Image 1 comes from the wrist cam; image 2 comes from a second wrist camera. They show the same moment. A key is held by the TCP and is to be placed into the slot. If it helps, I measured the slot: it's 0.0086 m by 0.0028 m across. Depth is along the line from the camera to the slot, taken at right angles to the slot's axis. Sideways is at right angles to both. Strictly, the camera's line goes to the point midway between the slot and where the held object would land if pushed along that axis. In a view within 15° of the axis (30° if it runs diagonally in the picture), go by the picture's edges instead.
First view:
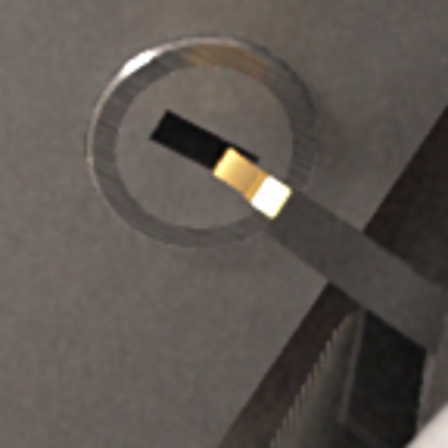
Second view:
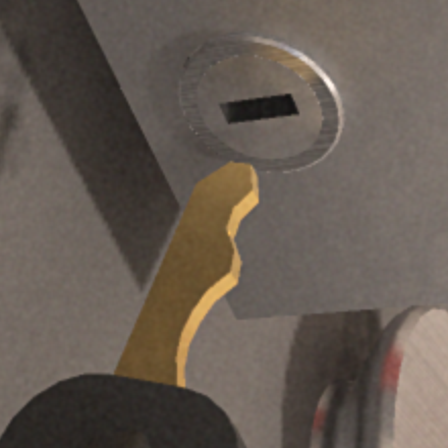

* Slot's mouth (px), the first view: [205, 148]
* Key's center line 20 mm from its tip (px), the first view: [345, 248]
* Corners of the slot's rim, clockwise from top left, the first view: [167, 109], [260, 158], [242, 186], [148, 138]
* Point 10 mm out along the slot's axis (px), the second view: [231, 169]
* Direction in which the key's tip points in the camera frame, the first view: [-0.49, -0.28, 0.82]
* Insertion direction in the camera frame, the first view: [-0.23, -0.42, 0.88]
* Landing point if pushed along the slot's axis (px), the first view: [222, 128]
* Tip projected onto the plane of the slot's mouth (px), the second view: [263, 124]
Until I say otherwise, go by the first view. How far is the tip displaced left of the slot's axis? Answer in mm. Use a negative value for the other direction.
-1.7
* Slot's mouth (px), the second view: [259, 108]
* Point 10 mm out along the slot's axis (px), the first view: [218, 202]
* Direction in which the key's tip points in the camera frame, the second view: [0.29, -0.75, 0.59]
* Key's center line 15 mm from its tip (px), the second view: [190, 296]
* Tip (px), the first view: [232, 167]
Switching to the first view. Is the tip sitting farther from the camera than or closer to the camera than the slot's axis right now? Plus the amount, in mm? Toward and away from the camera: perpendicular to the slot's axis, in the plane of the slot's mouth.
1.3 mm closer
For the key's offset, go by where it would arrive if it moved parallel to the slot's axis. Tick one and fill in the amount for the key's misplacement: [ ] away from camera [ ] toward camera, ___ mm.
Toward camera, 1.3 mm
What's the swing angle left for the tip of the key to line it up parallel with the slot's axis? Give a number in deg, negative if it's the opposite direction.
-17.2
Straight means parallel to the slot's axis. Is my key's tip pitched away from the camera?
Yes.
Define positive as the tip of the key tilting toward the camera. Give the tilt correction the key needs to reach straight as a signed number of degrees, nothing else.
3.2
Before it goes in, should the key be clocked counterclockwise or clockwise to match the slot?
counterclockwise
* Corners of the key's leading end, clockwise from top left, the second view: [230, 161], [250, 164], [257, 175], [236, 173]
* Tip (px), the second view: [243, 168]
